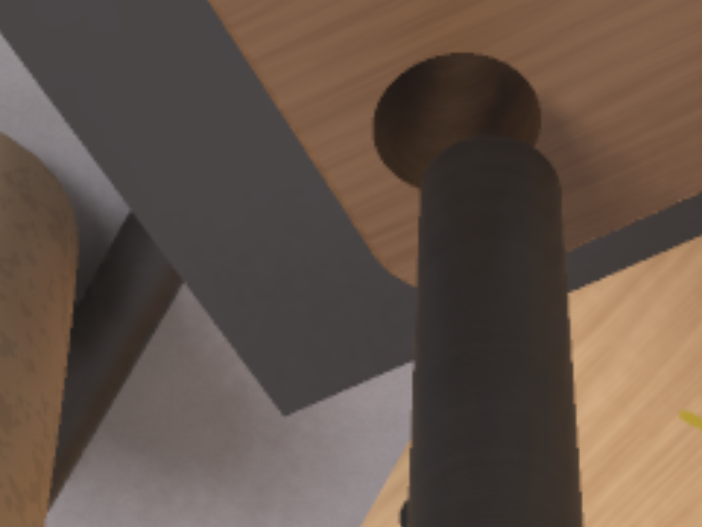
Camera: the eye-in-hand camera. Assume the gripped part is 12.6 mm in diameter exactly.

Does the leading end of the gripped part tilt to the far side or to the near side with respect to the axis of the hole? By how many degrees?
1.1° to the far side

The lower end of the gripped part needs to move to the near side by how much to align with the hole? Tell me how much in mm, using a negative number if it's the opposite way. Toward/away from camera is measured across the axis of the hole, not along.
0.7

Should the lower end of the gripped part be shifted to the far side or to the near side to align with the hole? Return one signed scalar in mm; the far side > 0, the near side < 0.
-0.7

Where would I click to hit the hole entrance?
[457, 125]

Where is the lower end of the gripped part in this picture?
[490, 193]

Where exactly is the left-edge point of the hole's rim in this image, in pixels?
[373, 141]

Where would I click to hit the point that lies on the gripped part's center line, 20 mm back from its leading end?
[492, 341]

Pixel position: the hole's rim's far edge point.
[470, 192]

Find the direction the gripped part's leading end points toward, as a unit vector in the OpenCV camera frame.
[0.00, -0.55, 0.83]

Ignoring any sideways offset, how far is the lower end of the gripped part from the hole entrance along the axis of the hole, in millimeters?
10.5 mm

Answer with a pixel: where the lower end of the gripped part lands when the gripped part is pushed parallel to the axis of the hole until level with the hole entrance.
[476, 127]

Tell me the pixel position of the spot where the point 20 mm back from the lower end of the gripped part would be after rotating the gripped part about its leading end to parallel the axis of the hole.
[520, 340]

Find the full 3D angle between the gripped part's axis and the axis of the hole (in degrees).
6.5
